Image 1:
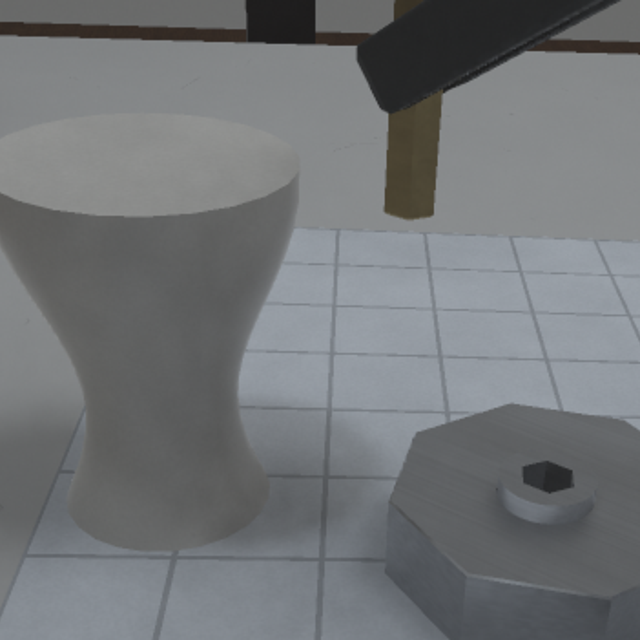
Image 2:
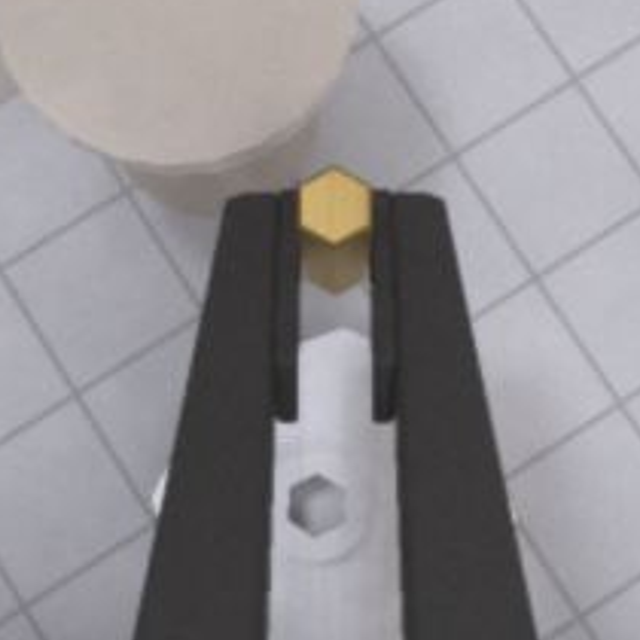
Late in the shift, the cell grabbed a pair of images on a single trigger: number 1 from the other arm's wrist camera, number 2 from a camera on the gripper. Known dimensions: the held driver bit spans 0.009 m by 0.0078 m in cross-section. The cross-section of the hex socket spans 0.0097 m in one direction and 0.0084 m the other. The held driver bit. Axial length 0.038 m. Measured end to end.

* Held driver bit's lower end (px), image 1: (408, 211)
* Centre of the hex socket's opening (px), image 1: (548, 476)
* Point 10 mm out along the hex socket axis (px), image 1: (555, 424)
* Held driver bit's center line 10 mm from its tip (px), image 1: (412, 149)
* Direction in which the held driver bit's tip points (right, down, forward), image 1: [-0.08, 0.84, 0.54]
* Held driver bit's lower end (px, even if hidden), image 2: (336, 263)
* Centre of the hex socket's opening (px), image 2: (316, 505)
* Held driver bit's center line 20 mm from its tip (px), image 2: (335, 236)
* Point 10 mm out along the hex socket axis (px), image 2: (315, 505)
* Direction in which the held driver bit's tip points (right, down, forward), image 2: [0.01, 0.15, 0.99]
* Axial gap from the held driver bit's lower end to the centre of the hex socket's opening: 37.4 mm
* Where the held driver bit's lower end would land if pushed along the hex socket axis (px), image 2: (336, 303)
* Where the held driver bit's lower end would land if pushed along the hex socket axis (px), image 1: (398, 412)

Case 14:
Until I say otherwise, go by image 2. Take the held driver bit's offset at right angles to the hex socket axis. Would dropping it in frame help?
Yes

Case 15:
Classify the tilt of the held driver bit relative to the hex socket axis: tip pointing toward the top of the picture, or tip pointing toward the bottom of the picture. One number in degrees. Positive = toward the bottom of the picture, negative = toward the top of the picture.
-1
